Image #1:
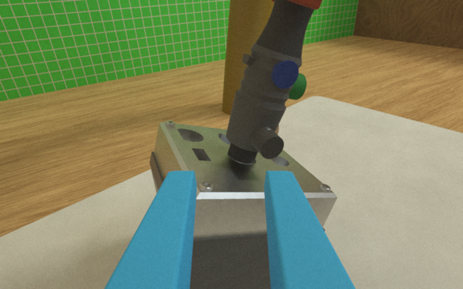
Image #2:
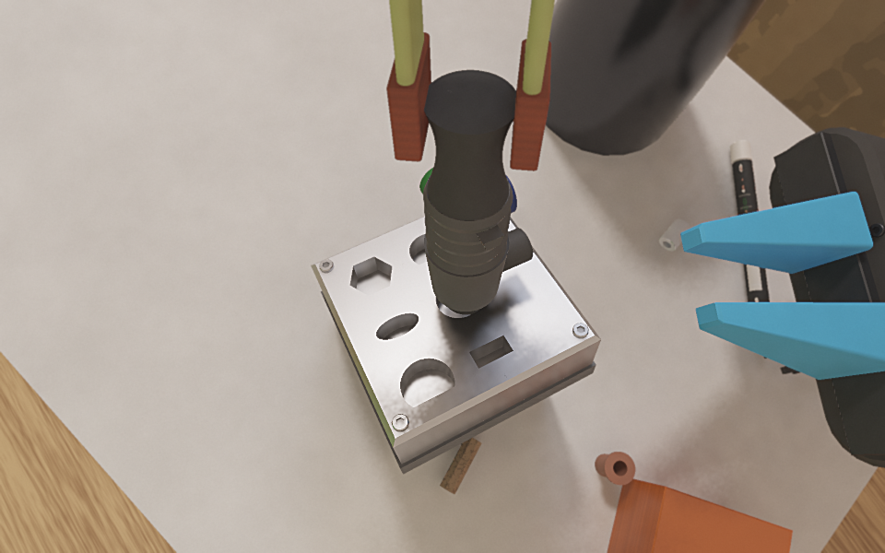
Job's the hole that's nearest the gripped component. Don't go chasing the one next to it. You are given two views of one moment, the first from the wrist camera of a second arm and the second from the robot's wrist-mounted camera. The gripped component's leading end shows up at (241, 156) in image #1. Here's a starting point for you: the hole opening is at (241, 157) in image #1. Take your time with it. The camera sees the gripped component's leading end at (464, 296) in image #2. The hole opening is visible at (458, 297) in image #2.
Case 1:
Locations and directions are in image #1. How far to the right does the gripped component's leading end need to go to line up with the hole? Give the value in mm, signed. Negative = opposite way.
0.5
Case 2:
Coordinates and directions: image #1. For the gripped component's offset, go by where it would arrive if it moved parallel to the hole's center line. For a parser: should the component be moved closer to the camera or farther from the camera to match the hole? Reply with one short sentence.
It should be moved farther from the camera.
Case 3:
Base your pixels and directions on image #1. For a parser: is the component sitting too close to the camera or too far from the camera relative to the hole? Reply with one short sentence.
It is too close to the camera.
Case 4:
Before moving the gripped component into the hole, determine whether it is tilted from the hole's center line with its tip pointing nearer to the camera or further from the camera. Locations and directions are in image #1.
Further
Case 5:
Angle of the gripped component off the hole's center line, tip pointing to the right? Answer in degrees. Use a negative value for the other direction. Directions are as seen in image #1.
-1
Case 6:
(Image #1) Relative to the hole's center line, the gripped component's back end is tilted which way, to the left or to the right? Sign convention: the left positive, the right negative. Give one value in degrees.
-1
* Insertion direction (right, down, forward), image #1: [-0.27, 0.89, 0.36]
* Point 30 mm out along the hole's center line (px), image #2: (454, 251)
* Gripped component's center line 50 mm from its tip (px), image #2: (467, 209)
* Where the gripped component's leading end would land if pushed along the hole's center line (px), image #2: (464, 299)
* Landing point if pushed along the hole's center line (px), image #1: (240, 158)
